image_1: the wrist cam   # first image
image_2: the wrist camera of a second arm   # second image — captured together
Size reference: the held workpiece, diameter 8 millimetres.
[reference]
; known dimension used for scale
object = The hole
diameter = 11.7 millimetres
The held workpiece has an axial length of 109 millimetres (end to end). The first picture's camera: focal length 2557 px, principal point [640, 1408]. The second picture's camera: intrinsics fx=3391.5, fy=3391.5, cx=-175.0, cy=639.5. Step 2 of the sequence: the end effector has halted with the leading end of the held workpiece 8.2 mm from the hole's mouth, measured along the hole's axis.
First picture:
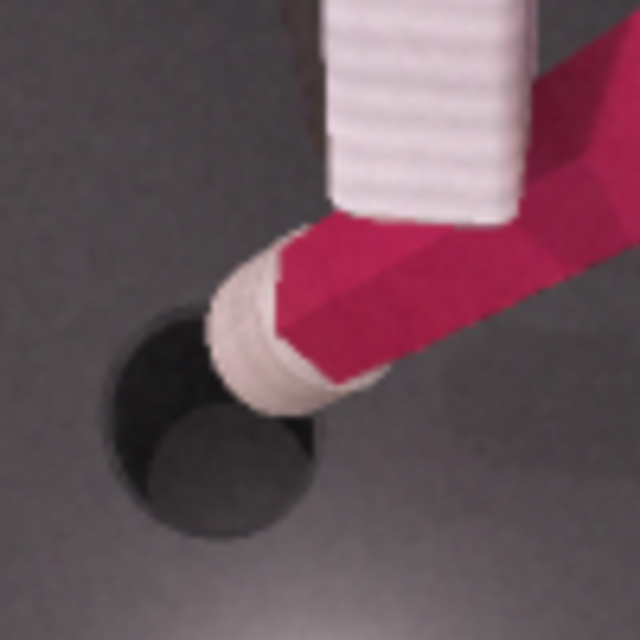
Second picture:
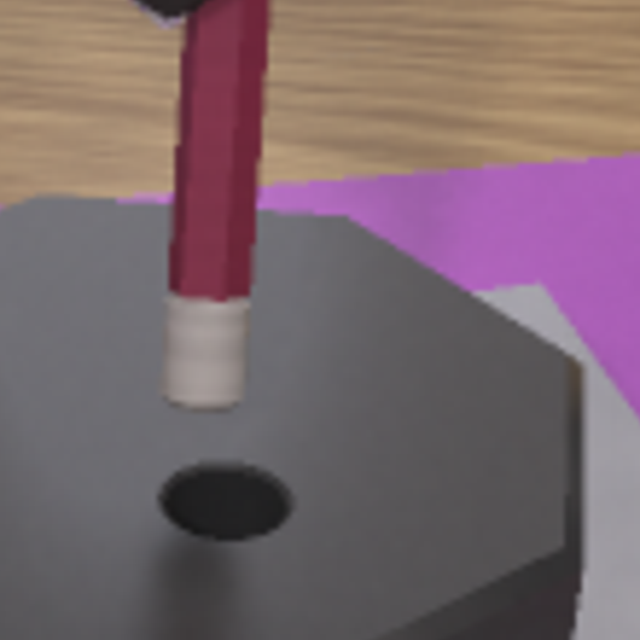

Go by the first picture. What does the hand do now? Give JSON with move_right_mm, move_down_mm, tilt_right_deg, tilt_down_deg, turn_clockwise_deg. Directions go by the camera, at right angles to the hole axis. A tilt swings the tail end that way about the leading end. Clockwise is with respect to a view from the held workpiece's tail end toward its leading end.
{"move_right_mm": -3.7, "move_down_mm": 3.1, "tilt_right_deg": -19, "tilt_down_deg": 1, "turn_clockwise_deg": 0}
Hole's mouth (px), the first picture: [213, 423]
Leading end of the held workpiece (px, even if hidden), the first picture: [273, 342]
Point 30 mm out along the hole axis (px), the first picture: [187, 332]
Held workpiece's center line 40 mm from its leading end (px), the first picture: [583, 168]
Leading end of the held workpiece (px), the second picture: [201, 404]
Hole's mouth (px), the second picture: [225, 500]
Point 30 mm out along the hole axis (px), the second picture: [243, 229]
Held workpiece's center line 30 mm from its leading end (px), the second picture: [222, 89]
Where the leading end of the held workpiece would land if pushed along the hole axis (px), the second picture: [197, 475]
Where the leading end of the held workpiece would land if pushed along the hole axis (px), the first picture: [275, 366]
